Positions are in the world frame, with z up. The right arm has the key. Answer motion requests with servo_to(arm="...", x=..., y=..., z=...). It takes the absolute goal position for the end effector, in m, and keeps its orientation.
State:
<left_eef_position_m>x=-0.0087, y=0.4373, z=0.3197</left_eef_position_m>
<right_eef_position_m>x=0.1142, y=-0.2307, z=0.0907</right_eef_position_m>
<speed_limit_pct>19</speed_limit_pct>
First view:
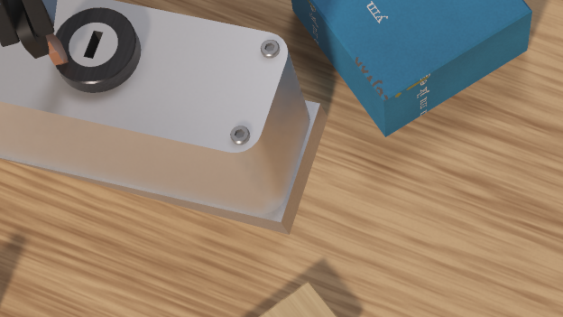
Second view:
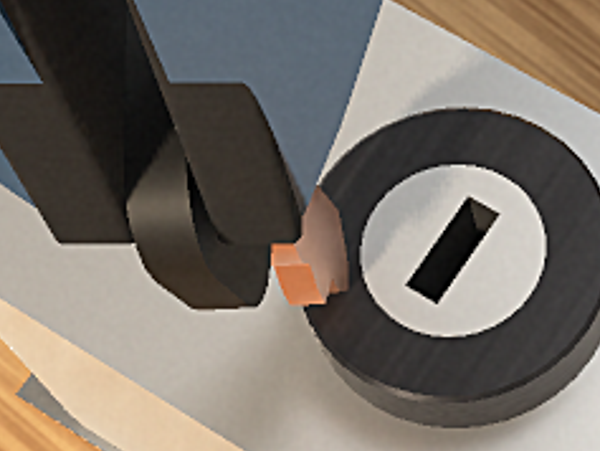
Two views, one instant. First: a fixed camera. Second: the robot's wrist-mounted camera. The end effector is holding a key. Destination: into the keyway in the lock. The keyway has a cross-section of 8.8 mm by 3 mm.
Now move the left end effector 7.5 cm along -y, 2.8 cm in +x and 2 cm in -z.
servo_to(arm="left", x=0.0193, y=0.3623, z=0.2997)
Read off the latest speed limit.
19%
